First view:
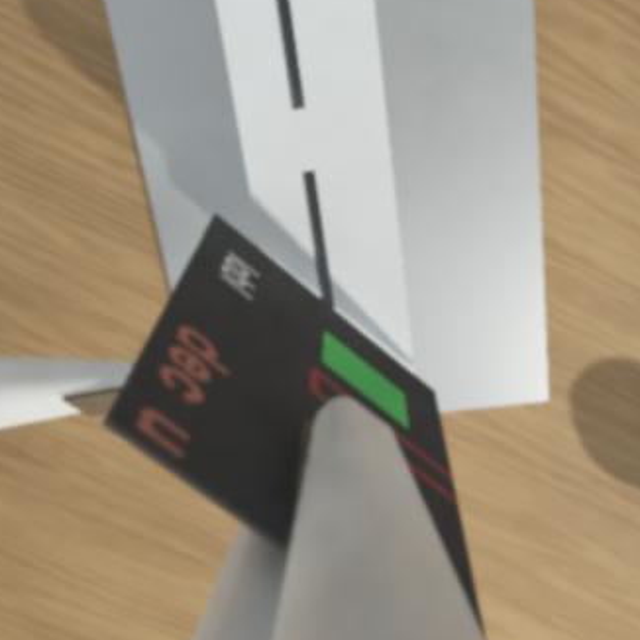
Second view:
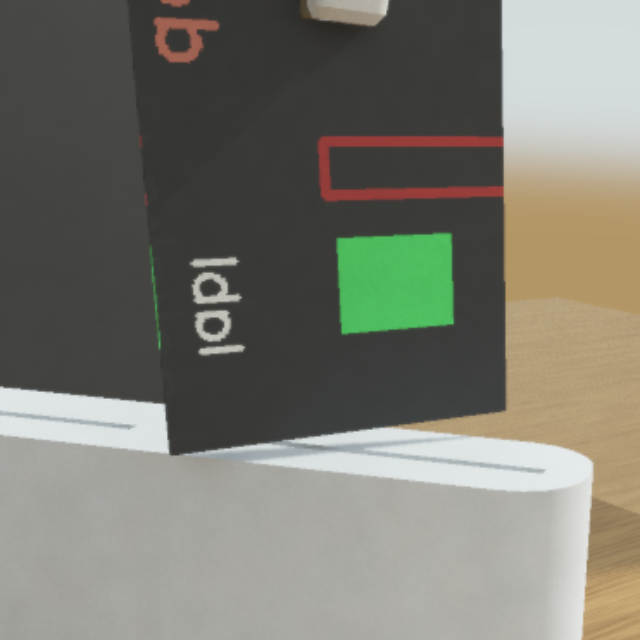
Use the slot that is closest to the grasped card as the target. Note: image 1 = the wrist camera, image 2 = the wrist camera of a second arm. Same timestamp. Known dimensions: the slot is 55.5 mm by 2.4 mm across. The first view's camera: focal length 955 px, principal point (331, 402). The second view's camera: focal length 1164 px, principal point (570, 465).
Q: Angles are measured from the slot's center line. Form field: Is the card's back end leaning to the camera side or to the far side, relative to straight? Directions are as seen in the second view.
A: The back end leans 2° to the far side.

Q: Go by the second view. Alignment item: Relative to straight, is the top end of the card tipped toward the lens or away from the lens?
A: The top end is tipped 2° away from the lens.

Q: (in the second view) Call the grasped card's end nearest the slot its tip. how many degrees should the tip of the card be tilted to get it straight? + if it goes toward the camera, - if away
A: -2°

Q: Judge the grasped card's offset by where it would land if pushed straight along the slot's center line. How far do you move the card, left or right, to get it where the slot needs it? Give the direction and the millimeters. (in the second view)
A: 2 mm right

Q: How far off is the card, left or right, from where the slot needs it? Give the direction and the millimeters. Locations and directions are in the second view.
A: 2 mm left

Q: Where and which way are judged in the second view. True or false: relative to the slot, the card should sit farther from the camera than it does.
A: False

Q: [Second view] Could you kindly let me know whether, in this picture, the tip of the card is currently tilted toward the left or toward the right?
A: The tip is tilted toward the right.

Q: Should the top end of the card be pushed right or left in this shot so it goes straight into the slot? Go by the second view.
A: Right.
